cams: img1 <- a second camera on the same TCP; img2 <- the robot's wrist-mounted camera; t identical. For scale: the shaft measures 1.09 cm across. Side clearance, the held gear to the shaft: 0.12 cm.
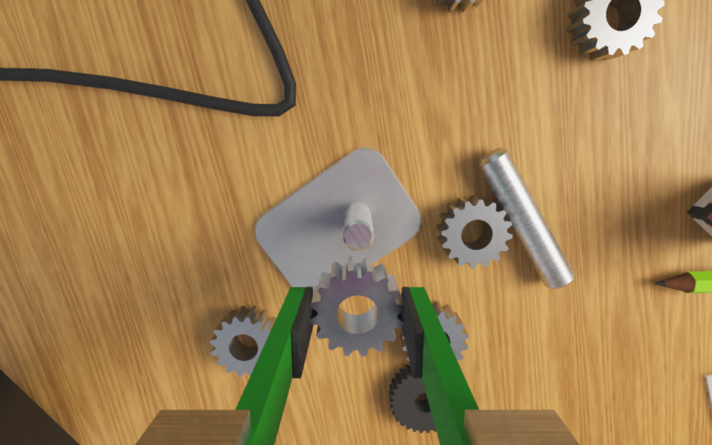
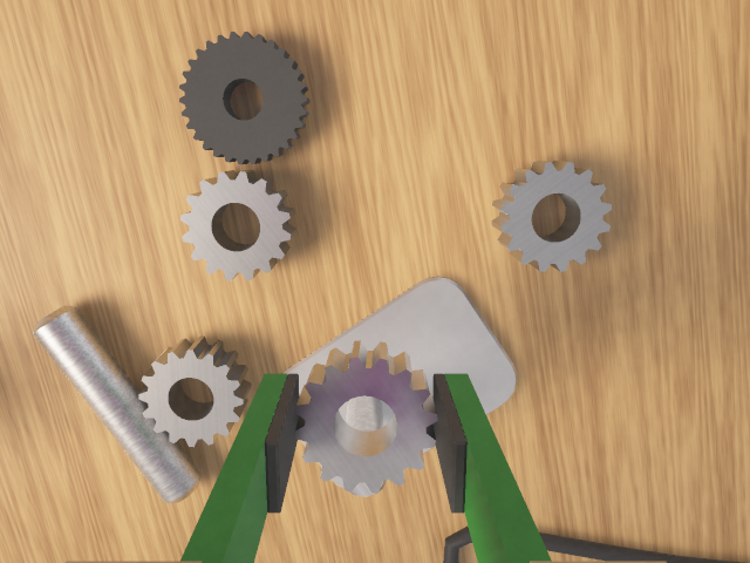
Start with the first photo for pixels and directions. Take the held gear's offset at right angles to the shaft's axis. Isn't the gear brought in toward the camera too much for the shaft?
No
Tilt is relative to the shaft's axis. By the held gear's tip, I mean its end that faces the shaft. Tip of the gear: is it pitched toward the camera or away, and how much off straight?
Toward, 3°
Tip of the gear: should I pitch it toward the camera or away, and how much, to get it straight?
Away, 3°
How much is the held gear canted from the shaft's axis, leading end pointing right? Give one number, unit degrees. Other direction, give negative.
-2
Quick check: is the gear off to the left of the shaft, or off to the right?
It's off to the left.
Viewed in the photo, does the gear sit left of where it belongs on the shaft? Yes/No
Yes
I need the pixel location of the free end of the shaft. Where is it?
(358,236)
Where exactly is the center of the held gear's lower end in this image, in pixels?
(356,297)
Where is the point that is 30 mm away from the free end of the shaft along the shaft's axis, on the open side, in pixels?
(358,262)
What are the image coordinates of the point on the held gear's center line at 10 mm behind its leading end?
(357,310)
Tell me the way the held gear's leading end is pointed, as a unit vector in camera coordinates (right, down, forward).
[-0.03, -0.27, 0.96]
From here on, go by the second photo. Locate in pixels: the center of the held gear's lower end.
(367,403)
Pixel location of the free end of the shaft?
(364,479)
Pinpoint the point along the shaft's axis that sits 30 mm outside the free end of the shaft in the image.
(364,560)
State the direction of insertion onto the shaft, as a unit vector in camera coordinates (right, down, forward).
[0.00, -0.22, 0.98]
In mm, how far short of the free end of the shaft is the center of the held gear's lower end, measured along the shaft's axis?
3 mm
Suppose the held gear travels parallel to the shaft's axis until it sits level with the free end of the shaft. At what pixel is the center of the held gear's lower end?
(367,398)
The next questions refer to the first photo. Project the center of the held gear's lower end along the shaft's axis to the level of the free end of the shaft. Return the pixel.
(356,293)
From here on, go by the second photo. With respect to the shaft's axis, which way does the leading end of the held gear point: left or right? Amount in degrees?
2° right
